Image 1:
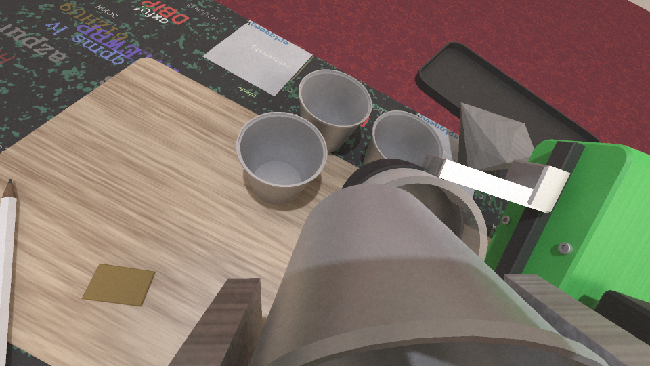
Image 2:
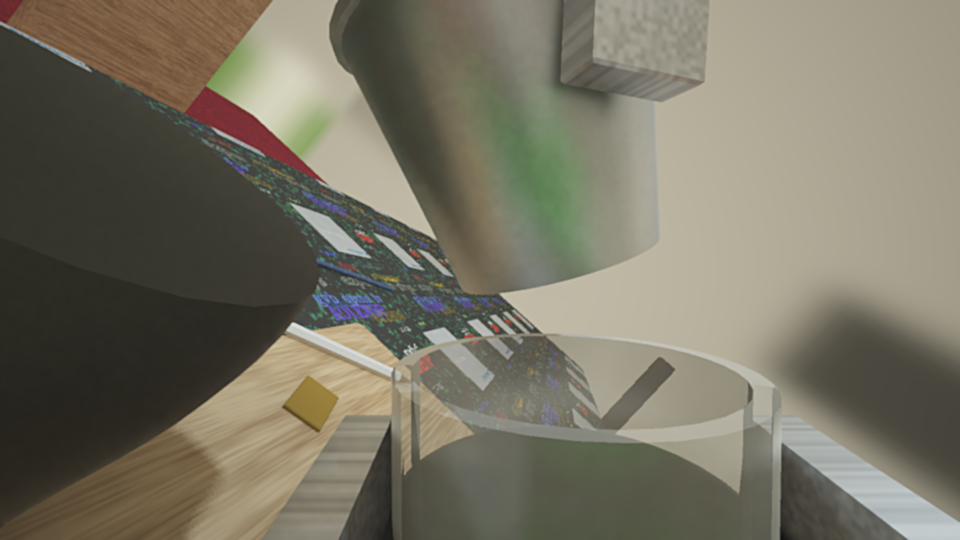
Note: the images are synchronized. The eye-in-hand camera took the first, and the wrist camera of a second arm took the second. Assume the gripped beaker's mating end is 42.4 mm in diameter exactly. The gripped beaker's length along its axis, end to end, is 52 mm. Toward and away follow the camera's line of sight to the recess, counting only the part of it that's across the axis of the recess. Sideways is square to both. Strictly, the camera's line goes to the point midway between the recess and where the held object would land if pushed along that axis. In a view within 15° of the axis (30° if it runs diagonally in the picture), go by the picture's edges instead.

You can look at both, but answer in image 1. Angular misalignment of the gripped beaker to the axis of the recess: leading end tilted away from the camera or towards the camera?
Towards

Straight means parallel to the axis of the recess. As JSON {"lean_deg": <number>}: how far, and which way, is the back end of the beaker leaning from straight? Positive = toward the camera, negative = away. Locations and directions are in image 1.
{"lean_deg": -17}

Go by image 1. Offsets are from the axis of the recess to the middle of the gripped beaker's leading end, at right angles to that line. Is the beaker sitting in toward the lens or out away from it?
in
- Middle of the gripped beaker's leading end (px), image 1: [366, 240]
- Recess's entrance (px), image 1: [415, 246]
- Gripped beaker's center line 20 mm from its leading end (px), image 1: [377, 291]
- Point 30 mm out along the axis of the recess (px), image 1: [446, 290]
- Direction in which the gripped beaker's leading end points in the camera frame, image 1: [-0.02, -0.47, 0.88]
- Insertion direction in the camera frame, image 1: [0.02, -0.18, 0.98]
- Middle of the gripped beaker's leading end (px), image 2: [555, 260]
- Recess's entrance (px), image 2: [568, 364]
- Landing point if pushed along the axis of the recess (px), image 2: [555, 337]
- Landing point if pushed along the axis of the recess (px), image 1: [361, 223]

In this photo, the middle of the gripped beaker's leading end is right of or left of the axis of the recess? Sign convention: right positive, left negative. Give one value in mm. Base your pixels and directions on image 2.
-2.4

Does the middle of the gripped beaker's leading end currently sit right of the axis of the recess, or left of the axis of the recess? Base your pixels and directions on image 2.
Left
